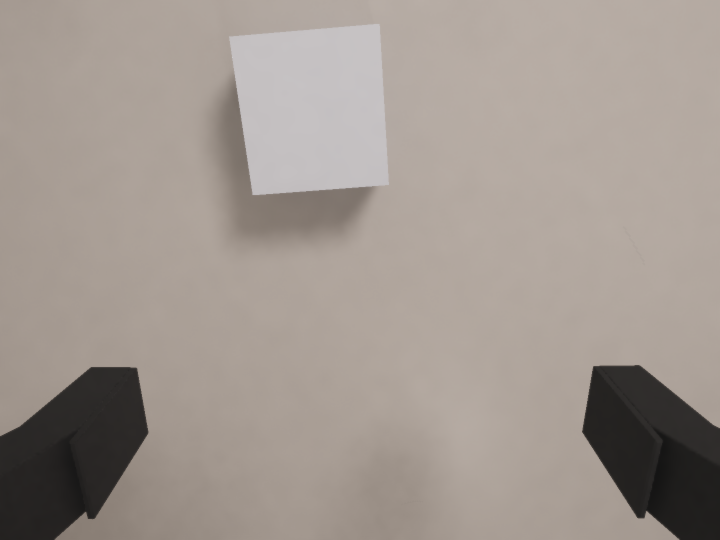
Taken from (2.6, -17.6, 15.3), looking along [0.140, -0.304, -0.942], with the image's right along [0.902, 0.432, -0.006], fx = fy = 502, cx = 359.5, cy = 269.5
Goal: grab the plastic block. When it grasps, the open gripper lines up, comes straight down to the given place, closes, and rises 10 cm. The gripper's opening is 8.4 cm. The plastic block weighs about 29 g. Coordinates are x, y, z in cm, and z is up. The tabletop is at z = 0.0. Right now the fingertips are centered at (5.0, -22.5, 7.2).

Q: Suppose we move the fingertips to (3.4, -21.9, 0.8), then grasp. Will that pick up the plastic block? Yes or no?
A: No

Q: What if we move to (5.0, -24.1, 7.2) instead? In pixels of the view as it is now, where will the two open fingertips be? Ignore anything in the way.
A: (120, 460) and (542, 459)

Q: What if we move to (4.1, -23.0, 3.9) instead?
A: (155, 327) and (488, 325)
